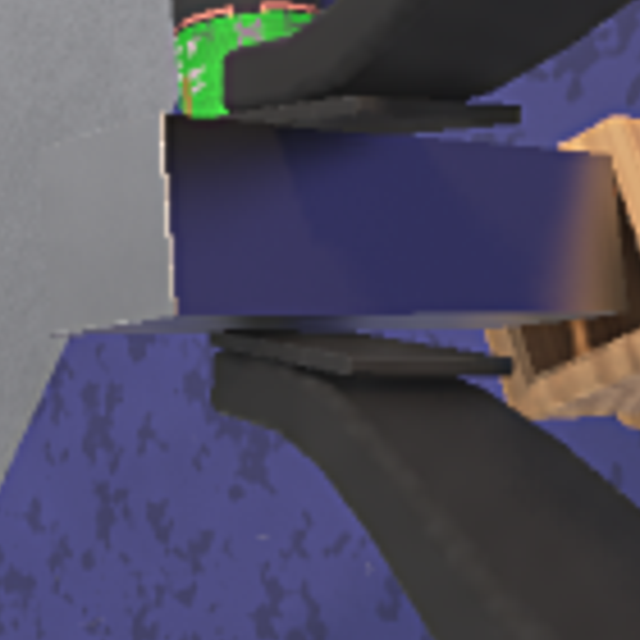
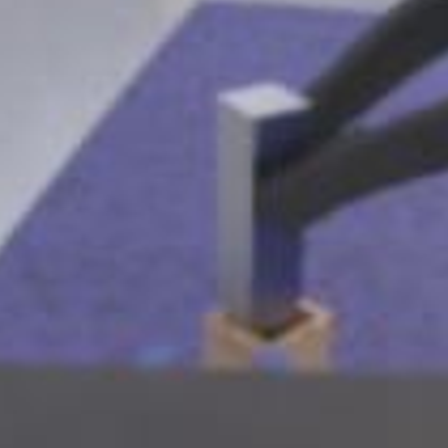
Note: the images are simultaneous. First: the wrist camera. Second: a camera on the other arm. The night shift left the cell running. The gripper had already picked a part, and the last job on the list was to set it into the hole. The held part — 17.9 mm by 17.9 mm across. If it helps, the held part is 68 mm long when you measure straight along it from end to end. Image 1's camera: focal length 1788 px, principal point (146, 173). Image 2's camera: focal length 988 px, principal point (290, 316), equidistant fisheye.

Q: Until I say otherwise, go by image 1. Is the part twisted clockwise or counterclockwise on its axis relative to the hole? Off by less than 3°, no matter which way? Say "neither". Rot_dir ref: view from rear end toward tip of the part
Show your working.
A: Across its tip, its midline runs from (547, 167) to (563, 320)
Matched to the hole, that would run from (531, 172) to (579, 315)
So it's rolled about 15° clockwise
Answer: clockwise

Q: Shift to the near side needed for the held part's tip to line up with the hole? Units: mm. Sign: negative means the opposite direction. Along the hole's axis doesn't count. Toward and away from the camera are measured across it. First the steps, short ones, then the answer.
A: Image 1: tip at (555, 243), hole at (566, 271)
Image 2: tip at (259, 310), hole at (268, 315)
Let g be the gap along the axis, d the offset away from image 1's camera, and s the offset downward in image 1
s ≈ -3.2 mm
In image 1 it looks 1.2 mm out along the axis: 0.59 g + 0.81 d + 0.01 s = 1.2
In image 2 it looks 1.4 mm out along the axis: 0.83 g - 0.24 d - 0.51 s = 1.4
Solving: g = 0.1 mm, d = 1.4 mm
Answer: 1.4

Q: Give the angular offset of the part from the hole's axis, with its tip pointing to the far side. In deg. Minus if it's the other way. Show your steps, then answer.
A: If it were straight, the part would be seen about 36° from end-on
It's seen about 36° from end-on
Its rear end leans 36 - 36 = 0°
Answer: 0

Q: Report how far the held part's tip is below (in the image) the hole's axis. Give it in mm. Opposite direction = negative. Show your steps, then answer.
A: Tip at (555, 243), hole at (566, 271)
Gap along the axis ≈ 0.1 mm
Pushed straight in, it lands at (555, 243)
Its miss has a component of 27.8 px toward the top of the picture
Scale that way ≈ 8.71 px/mm
Offset = 27.8 / 8.71 = 3.2 mm
Answer: -3.2

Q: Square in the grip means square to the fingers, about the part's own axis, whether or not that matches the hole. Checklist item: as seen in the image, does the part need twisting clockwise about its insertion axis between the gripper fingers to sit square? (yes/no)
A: Yes
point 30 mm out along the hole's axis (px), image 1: (391, 268)
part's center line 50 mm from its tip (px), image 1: (242, 232)
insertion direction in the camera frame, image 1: [0.76, 0.05, 0.65]
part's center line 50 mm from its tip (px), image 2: (262, 158)
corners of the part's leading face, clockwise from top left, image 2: (217, 305), (267, 288), (300, 316), (249, 334)
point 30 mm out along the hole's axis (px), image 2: (270, 227)
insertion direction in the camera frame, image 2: [-0.04, 0.82, 0.56]
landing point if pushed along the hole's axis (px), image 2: (259, 311)

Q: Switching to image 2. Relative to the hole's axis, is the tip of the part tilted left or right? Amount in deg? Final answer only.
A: 0°
